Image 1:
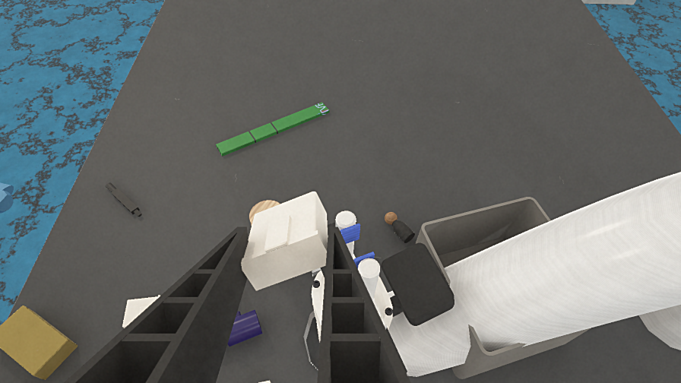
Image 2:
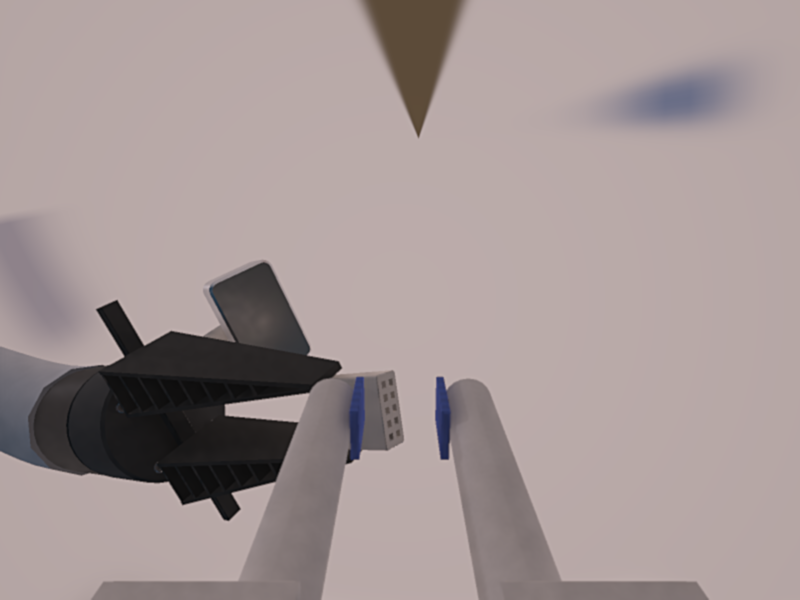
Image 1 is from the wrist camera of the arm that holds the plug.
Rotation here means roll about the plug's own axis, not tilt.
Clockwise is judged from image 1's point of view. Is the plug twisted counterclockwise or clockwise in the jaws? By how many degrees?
Counterclockwise, 22°
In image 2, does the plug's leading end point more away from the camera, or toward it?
Toward
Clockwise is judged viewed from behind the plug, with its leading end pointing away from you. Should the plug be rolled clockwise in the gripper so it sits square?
Yes
